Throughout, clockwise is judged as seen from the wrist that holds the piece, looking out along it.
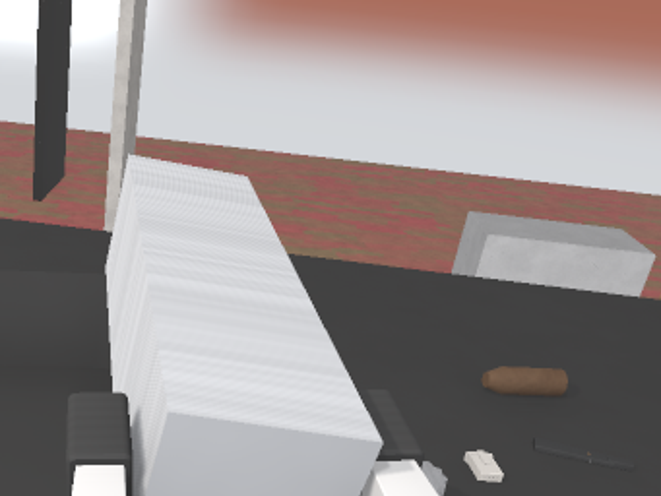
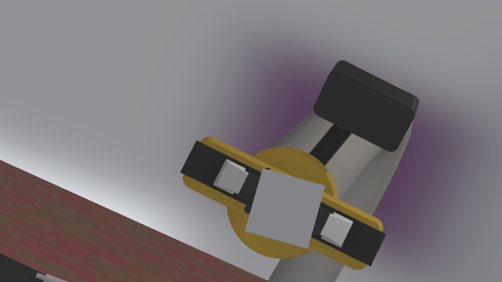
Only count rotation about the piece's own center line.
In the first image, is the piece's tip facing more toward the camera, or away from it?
Away
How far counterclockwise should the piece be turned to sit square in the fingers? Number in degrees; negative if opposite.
11
